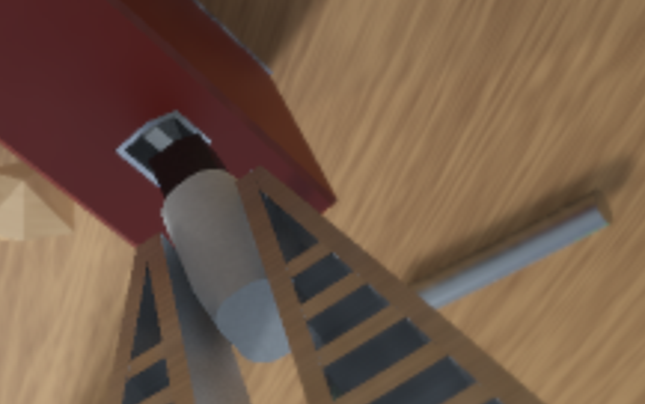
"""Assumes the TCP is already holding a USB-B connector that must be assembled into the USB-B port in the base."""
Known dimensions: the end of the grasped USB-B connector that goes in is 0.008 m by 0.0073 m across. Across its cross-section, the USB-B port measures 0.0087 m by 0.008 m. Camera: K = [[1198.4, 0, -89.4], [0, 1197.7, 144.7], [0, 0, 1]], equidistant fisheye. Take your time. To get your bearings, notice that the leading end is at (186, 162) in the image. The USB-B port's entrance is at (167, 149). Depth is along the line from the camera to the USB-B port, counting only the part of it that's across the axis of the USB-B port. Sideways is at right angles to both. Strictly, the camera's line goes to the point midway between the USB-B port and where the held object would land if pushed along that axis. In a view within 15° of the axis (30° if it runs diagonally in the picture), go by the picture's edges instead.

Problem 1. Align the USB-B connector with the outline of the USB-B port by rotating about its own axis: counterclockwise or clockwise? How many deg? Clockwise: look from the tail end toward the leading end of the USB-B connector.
counterclockwise, 8°
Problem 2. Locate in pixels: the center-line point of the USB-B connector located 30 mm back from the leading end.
(258, 308)
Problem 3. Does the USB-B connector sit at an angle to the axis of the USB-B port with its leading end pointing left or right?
left
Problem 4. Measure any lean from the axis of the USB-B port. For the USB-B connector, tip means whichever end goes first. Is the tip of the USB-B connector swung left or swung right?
It's swung left.
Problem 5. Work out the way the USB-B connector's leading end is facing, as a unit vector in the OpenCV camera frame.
[-0.07, -0.52, 0.85]
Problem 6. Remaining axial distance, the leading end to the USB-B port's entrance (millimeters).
5.5 mm
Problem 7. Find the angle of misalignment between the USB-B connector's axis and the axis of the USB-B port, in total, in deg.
3°
